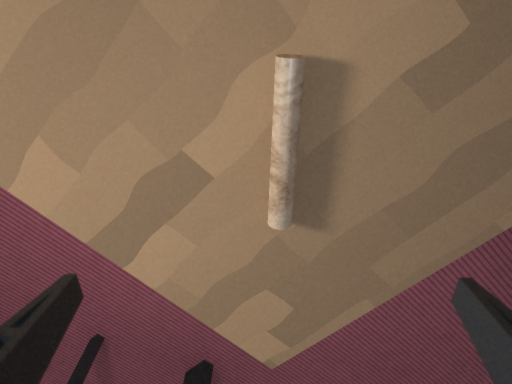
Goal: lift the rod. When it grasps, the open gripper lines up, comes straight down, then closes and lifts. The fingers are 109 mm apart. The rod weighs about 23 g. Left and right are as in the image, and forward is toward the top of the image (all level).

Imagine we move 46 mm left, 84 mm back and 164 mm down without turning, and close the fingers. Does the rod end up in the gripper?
No.
